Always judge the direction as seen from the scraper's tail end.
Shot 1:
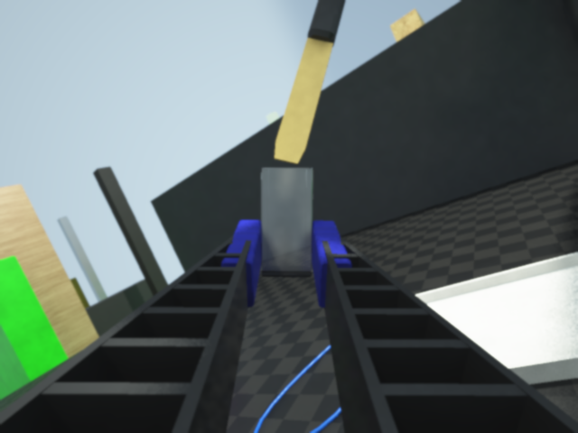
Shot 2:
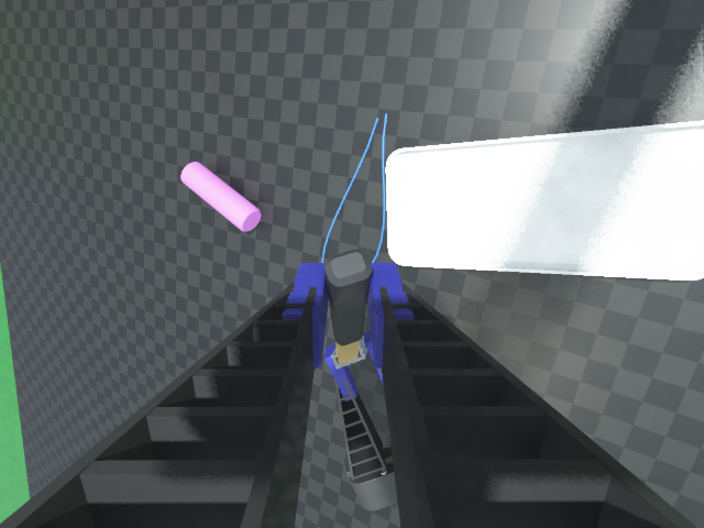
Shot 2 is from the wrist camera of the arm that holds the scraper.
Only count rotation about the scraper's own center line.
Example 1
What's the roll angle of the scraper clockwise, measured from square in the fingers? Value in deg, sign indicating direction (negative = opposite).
-19
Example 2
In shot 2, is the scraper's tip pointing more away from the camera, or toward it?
away
